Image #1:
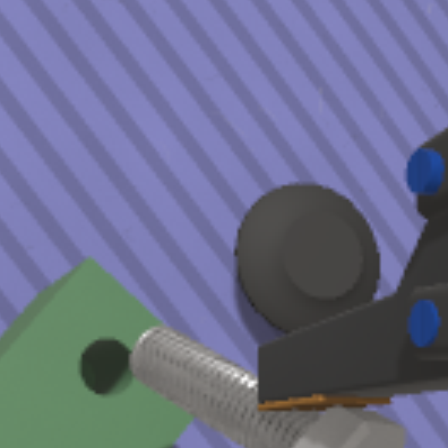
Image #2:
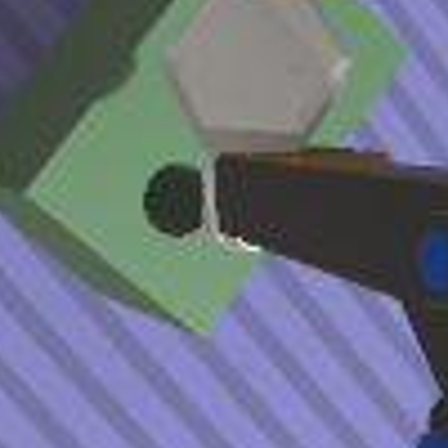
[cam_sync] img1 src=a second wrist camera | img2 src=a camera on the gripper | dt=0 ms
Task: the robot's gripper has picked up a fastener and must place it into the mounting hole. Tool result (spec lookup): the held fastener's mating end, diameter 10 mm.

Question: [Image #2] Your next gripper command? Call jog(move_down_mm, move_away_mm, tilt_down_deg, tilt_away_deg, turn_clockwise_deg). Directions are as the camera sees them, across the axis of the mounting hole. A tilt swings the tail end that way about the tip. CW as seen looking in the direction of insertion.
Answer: jog(-0.3, 1.0, 20, 28, 0)

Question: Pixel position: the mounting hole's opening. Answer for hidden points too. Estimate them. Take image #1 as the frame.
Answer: (107,367)

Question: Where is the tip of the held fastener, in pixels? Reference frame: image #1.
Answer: (154,353)

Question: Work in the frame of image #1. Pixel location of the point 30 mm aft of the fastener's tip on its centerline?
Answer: (284,431)

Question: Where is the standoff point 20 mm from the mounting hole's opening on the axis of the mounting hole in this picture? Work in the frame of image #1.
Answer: (142,355)

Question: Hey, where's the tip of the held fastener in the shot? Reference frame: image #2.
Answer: (241,215)

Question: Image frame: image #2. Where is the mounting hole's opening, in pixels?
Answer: (178,200)

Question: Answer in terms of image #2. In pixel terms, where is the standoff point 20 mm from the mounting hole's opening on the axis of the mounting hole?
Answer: (239,212)

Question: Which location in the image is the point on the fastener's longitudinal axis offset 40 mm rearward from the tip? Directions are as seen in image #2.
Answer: (255,76)

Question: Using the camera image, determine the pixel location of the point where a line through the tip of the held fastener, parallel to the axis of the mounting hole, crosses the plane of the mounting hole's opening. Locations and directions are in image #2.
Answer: (171,200)

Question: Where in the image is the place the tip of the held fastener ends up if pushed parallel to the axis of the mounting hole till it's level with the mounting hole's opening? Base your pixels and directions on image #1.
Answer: (113,367)

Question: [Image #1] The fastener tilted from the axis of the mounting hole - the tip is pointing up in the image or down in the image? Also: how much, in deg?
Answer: up, 31 degrees
